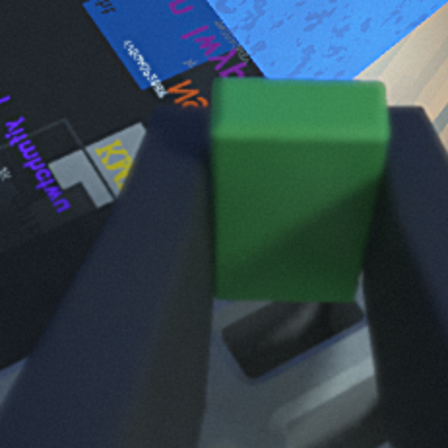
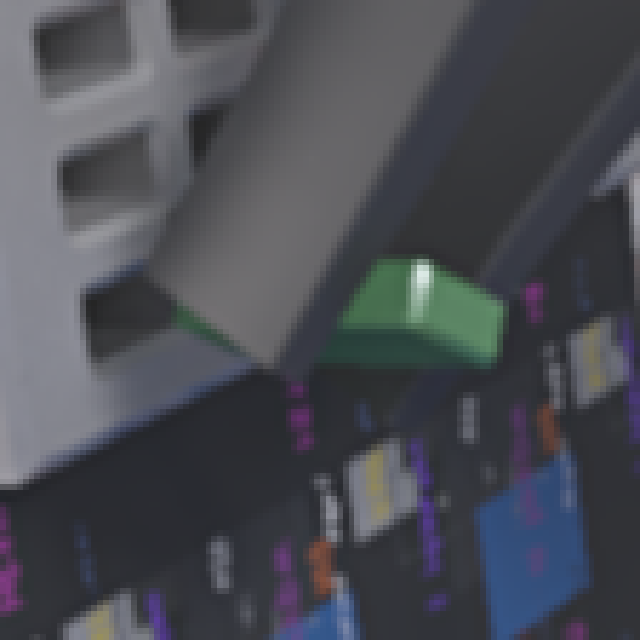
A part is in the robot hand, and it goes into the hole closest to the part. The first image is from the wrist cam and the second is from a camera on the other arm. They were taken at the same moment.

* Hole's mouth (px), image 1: [293, 318]
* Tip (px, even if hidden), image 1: [284, 278]
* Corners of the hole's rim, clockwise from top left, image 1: [216, 325], [334, 263], [369, 311], [249, 376]
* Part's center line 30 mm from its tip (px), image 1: [300, 107]
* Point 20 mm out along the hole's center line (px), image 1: [299, 226]
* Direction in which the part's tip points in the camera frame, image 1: [-0.03, 0.55, 0.84]
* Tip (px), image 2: [218, 314]
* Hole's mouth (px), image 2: [139, 312]
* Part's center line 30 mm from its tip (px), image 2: [457, 314]
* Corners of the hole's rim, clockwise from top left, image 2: [86, 297], [178, 257], [189, 325], [98, 368]
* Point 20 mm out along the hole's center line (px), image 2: [290, 312]
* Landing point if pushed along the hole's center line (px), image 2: [146, 314]
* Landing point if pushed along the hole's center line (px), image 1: [281, 319]
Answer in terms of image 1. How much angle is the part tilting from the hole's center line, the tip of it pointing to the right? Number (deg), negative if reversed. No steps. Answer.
-1
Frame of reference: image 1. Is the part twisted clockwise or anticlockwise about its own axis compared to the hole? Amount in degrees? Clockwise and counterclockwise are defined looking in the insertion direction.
Clockwise, 31°
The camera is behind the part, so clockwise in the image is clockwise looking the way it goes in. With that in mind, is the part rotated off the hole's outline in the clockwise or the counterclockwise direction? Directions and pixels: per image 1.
It's rotated off in the clockwise direction.
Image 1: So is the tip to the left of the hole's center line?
Yes
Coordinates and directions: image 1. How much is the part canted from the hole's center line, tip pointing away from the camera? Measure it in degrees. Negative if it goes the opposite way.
0
